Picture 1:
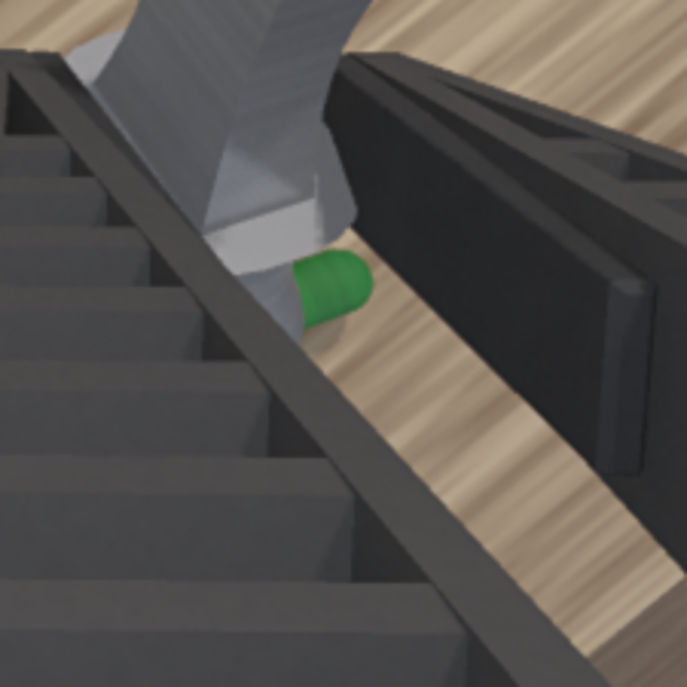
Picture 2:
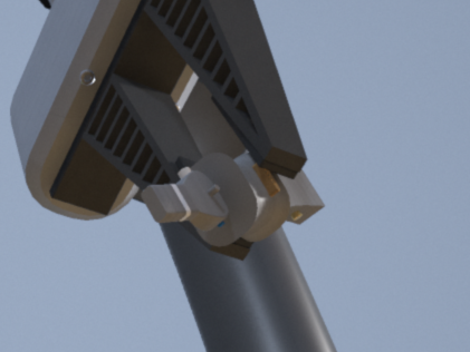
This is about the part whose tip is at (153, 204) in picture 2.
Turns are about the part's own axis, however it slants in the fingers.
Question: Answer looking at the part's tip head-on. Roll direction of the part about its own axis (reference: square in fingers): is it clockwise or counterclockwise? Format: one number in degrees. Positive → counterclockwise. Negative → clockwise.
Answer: -20.6
